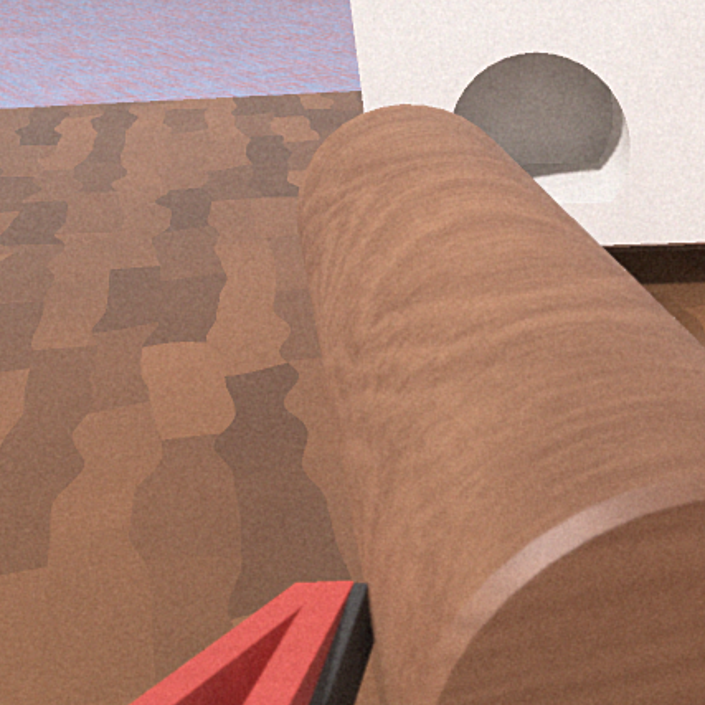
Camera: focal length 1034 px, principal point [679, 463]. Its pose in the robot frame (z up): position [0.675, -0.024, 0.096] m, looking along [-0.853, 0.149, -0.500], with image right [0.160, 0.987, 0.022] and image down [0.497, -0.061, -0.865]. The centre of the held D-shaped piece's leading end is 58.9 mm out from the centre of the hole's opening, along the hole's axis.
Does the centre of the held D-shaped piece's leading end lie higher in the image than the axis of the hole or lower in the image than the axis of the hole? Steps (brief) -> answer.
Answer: Tip at [414, 218], hole at [540, 148]
Gap along the axis ≈ 58.9 mm
Pushed straight in, it lands at [433, 124]
Its miss has a component of 27.9 px up in the image
Scale that way ≈ 5.5 px/mm
Offset = 27.9 / 5.5 = 5.1 mm
So: higher
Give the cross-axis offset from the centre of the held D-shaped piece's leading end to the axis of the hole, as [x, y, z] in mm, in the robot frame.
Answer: [0.0, 19.4, -4.7]
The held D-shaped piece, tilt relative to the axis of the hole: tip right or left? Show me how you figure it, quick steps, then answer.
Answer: Tip at [414, 218]
50 mm back along its center line: [489, 356]
If it were straight, that would be at [383, 375]
The difference has a component of 106.4 px right
At about 10.71 px/mm, that's 106.4 / 10.71 = 9.9 mm
Its rear end leans asin(9.9 / 50) = 11° that way, so its tip points left
So: left
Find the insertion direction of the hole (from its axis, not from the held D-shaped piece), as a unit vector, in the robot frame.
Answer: [-1.00, 0.00, 0.00]
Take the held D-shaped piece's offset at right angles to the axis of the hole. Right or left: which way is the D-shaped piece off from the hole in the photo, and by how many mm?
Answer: Left, 19.3 mm
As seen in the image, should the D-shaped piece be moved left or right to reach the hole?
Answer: Right
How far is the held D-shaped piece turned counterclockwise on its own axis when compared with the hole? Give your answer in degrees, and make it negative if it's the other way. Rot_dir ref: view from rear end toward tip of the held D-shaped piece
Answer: 1
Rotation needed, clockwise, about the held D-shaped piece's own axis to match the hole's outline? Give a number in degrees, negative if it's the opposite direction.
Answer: 1
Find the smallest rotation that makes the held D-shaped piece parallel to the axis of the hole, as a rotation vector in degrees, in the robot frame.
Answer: [0, 1, -11]
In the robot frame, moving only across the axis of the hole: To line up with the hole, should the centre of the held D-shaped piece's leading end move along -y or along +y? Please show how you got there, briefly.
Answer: Move right ≈ 19.3 mm, along [0.00, 1.00, 0.02]
Move down in the image ≈ 5.1 mm, along [0.00, 0.02, -1.00]
y: 19.3 × 1.0 + 5.1 × 0.02 = 19.4 mm
So: +y
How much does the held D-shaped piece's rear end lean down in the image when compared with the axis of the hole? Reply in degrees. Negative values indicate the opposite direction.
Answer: -1
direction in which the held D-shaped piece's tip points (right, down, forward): [-0.35, -0.46, 0.82]
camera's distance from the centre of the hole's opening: 20.6 cm
